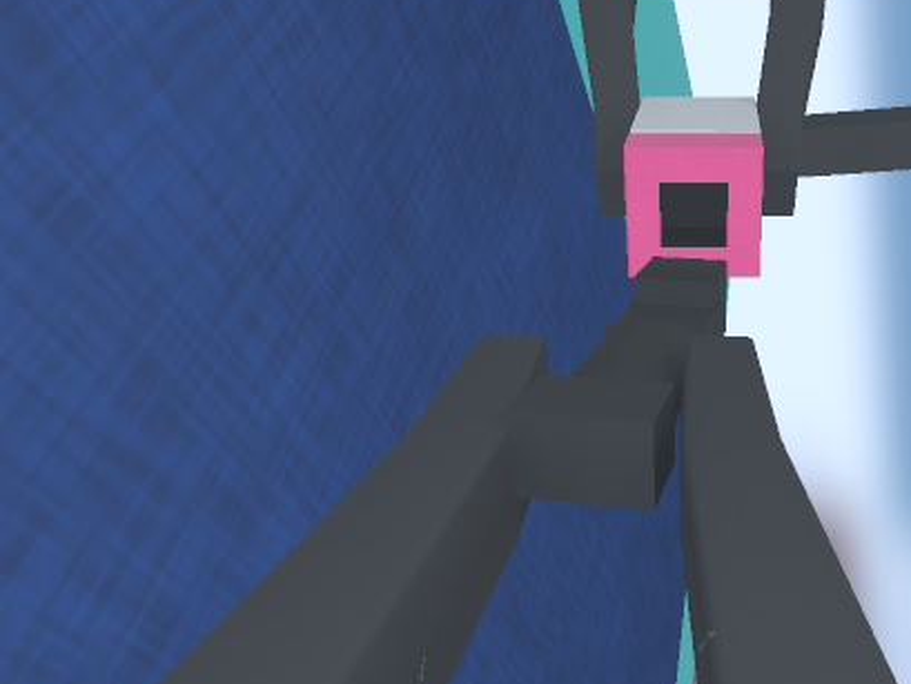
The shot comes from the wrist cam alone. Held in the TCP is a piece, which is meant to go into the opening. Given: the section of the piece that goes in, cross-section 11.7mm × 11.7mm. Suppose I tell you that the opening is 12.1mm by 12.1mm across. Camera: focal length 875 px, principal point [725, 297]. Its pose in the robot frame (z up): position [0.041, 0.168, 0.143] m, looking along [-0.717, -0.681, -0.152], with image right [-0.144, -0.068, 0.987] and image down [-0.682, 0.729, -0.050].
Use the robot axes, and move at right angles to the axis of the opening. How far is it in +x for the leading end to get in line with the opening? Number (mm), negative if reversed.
5
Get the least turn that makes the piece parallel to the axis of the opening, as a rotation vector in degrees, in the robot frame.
[7, -4, 9]
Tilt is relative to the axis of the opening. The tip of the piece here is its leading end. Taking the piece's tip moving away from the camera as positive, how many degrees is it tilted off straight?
7°
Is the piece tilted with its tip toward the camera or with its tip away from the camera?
It's tilted 7° with its tip away from the camera.
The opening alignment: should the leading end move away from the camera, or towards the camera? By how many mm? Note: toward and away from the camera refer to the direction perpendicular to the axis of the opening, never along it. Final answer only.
Towards, 6 mm
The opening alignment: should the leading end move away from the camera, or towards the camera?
Towards
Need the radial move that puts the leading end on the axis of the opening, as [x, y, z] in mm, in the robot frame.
[5.2, -2.2, 0.6]
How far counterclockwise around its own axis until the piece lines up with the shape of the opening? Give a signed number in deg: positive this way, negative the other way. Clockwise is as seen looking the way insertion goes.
0
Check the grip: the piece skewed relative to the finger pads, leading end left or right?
Right
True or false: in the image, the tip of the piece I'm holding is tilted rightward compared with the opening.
True
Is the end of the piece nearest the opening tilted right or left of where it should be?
right
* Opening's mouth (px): [693, 215]
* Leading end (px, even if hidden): [690, 293]
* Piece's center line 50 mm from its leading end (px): [603, 425]
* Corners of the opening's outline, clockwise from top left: [659, 182], [728, 182], [727, 247], [660, 247]
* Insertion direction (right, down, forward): [0.00, -0.41, 0.91]
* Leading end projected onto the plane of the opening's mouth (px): [694, 245]
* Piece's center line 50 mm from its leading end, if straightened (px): [675, 484]
